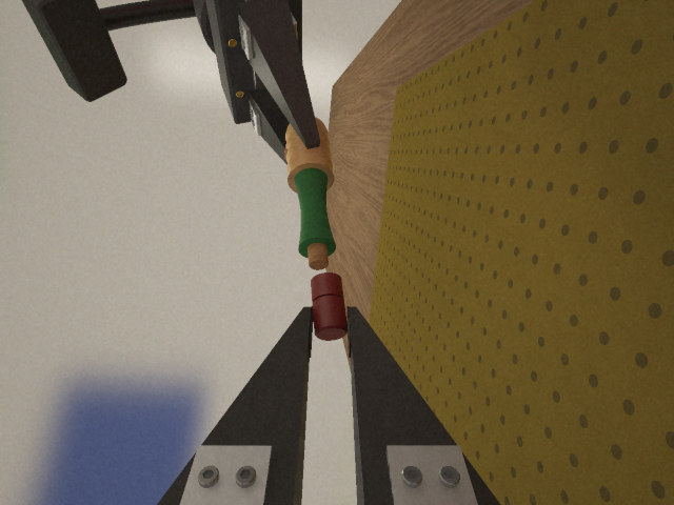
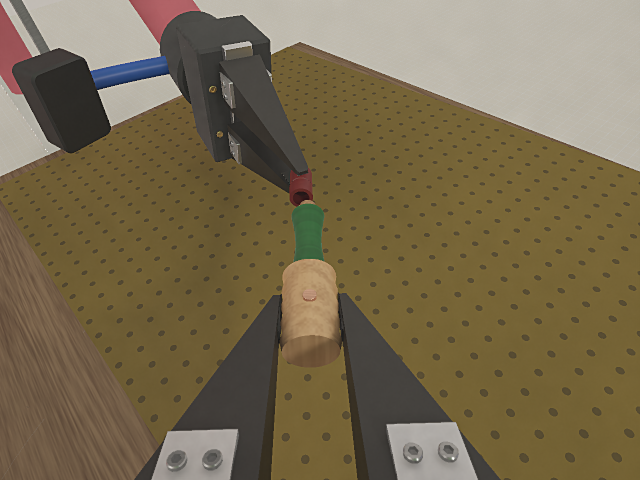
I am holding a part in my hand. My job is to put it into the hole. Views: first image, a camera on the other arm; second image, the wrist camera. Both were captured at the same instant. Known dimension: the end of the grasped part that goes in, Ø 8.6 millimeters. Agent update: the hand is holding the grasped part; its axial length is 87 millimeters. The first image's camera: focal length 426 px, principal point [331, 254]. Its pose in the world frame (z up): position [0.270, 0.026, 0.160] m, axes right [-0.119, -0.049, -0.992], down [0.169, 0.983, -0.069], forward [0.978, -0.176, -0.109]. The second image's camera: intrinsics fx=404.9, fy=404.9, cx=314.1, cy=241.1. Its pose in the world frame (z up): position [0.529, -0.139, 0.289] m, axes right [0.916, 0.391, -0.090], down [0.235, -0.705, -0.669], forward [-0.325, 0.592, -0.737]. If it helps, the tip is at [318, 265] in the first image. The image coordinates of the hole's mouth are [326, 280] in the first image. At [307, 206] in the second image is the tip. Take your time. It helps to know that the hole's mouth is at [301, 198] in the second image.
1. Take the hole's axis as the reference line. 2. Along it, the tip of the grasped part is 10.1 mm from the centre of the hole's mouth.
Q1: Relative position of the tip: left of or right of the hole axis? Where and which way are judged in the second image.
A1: Right
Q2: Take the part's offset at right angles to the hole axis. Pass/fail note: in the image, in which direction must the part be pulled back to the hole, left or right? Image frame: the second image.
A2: Left
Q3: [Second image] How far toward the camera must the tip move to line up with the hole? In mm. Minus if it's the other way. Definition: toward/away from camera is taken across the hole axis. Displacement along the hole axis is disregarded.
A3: -2.2
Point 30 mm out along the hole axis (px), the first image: [320, 223]
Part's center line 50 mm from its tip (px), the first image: [311, 181]
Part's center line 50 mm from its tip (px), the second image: [309, 276]
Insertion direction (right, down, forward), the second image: [-0.03, -0.68, 0.74]
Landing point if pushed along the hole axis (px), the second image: [307, 194]
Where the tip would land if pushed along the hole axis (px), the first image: [320, 285]
